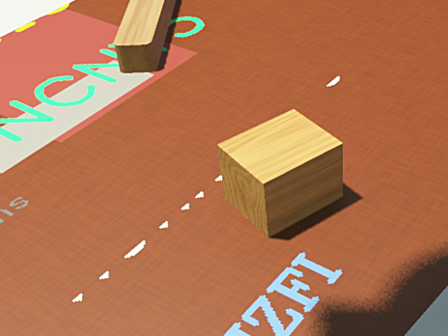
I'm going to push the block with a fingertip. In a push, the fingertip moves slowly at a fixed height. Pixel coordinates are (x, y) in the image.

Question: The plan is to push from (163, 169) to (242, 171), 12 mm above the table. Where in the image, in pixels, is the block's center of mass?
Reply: (281, 171)

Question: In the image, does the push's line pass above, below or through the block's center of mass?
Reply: Through it

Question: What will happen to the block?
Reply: It slides along with almost no turn.
